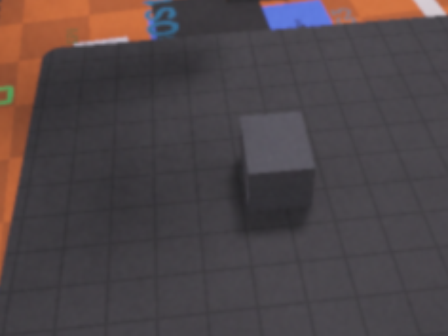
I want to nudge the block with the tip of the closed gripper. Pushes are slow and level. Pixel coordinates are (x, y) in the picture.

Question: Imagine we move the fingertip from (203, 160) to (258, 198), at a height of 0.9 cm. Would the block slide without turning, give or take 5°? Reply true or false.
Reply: false
